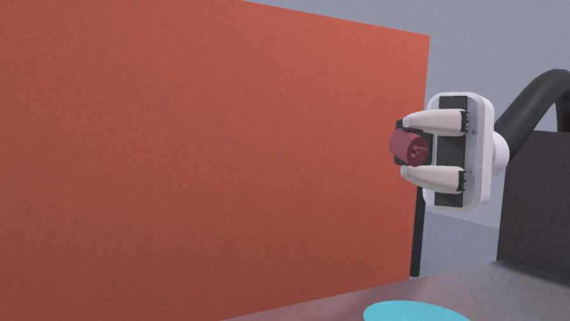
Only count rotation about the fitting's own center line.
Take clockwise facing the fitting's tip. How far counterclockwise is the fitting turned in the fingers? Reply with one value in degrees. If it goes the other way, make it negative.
-11

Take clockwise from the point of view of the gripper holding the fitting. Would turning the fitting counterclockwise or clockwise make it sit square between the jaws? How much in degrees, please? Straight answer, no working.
11° clockwise
